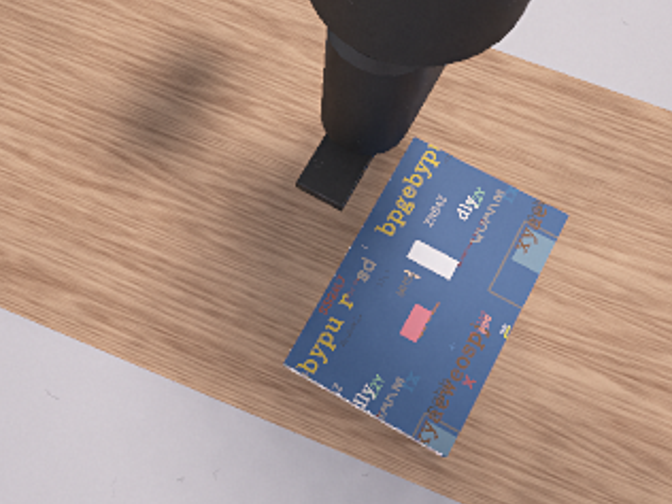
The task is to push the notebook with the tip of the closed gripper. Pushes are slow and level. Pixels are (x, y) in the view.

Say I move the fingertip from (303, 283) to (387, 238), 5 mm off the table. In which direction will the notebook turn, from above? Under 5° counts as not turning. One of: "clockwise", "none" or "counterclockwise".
clockwise
